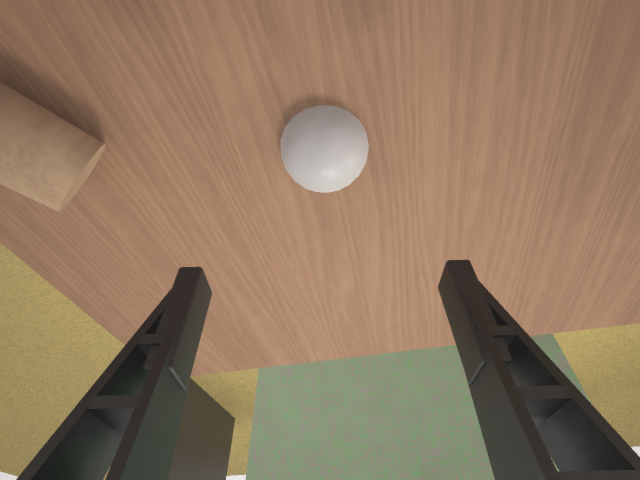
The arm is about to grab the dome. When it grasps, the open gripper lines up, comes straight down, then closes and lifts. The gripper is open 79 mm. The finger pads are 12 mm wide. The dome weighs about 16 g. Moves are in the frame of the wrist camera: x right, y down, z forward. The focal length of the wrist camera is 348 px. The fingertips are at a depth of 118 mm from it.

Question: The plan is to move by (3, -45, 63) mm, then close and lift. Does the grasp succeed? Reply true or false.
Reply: false

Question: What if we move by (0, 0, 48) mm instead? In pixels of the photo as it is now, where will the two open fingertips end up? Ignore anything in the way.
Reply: (240, 268) and (406, 264)

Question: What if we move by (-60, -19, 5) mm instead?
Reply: (43, 224) and (266, 218)
